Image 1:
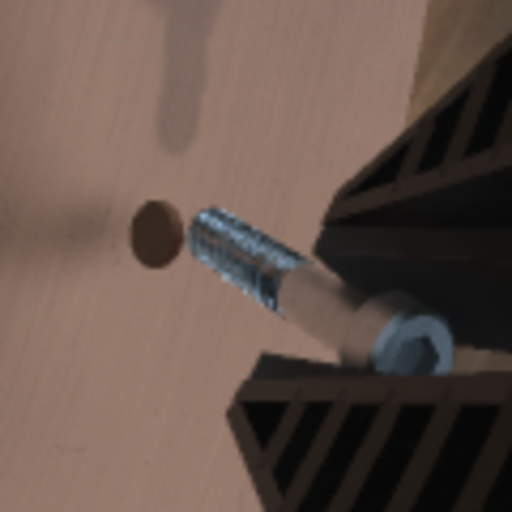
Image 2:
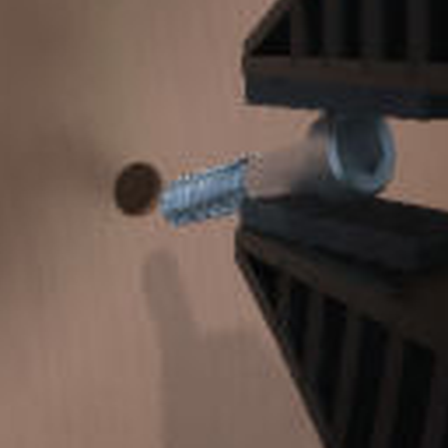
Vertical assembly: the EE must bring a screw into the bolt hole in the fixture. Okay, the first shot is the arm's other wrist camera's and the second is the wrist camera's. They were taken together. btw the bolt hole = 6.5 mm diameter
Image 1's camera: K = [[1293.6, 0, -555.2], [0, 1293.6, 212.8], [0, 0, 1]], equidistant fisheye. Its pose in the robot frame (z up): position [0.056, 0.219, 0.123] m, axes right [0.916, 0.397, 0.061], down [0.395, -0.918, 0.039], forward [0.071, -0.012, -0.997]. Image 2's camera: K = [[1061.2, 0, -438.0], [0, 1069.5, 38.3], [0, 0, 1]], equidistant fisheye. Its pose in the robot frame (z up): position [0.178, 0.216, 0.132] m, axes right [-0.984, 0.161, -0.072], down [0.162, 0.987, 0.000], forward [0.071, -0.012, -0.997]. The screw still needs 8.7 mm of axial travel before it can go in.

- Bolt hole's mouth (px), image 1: x=157, y=234
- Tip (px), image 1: x=208, y=234
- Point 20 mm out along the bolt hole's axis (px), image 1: x=292, y=247
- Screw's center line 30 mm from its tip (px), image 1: x=393, y=351
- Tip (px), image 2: x=177, y=202
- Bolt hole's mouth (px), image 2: x=138, y=190
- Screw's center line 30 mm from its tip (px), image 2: x=347, y=154
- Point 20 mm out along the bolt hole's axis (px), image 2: x=226, y=217
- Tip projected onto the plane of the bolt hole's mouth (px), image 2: x=142, y=192
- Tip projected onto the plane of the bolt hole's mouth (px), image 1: x=154, y=229
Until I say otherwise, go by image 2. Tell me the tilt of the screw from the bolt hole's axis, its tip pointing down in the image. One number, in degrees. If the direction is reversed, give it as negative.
15
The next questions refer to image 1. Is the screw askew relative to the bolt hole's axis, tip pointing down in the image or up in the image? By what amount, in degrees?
Up, 13 degrees
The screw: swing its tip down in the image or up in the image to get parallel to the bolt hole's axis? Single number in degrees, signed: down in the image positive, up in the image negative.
13
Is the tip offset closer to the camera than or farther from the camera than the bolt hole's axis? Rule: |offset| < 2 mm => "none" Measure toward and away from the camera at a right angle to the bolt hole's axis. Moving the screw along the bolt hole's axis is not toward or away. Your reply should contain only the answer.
none
